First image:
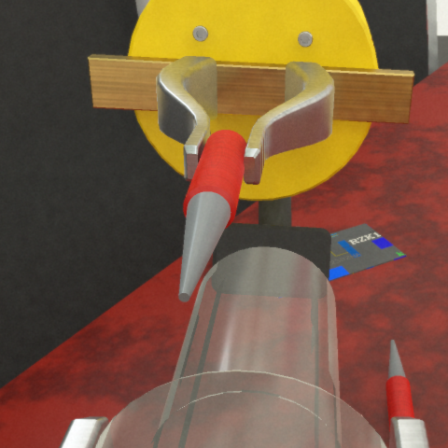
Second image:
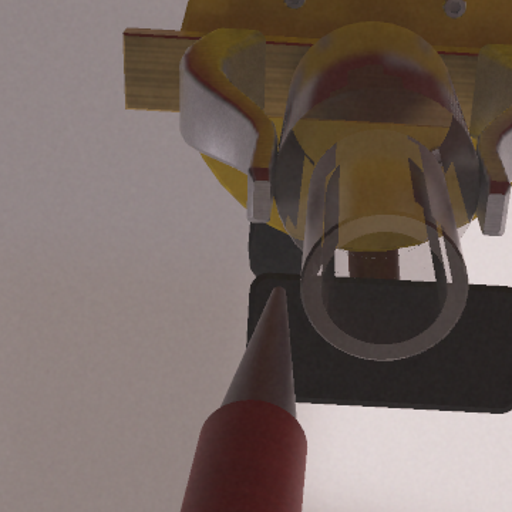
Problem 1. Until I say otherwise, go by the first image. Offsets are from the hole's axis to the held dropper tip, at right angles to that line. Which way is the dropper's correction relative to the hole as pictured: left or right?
Right

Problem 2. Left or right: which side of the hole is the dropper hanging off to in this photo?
left

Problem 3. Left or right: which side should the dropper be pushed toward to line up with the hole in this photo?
right
